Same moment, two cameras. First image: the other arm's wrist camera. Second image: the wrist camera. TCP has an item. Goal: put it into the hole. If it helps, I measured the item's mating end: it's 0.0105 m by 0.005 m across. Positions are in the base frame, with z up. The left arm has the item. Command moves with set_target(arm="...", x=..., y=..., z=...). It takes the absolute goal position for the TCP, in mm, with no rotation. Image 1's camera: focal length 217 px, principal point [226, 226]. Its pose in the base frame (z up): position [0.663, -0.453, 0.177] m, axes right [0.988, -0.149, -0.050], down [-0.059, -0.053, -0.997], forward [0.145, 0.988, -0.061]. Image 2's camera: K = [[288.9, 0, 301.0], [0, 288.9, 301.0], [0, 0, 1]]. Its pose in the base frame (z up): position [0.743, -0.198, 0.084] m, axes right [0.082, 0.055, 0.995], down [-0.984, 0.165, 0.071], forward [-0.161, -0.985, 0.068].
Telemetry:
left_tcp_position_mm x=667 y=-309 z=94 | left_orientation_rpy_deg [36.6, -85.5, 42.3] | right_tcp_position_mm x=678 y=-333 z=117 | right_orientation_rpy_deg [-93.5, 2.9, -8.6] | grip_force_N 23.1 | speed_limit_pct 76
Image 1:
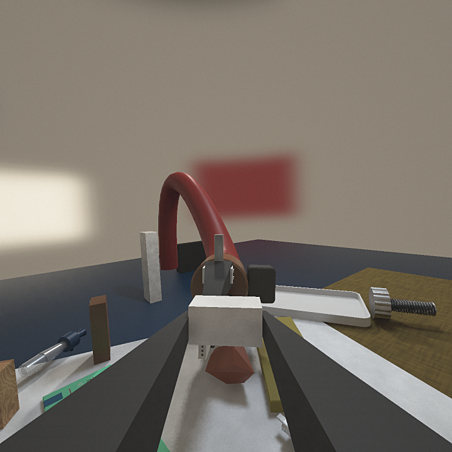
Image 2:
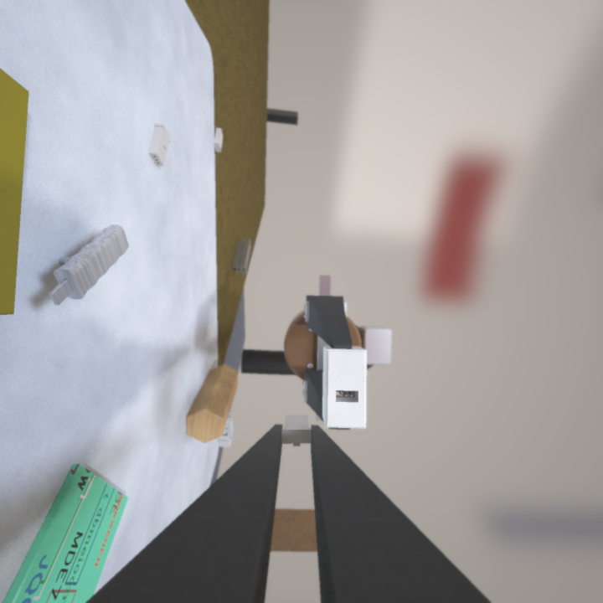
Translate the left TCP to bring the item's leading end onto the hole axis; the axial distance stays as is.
set_target(arm="left", x=680, y=-310, z=118)
